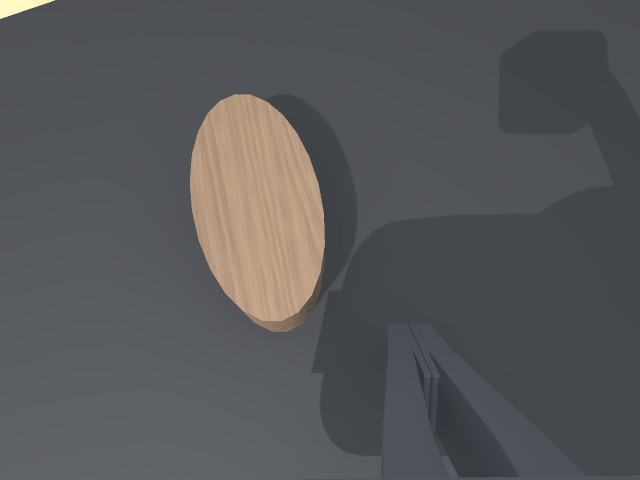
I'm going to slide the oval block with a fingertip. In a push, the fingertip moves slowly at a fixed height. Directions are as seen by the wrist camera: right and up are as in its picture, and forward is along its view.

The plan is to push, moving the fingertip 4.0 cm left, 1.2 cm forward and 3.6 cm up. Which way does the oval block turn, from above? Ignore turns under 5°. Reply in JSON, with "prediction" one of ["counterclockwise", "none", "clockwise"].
{"prediction": "clockwise"}

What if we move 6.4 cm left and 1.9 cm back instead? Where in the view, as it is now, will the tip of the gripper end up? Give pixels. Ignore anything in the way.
(173, 370)

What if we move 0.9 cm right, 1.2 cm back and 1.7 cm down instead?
(449, 424)

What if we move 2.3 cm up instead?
(407, 273)

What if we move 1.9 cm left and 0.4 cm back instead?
(344, 355)
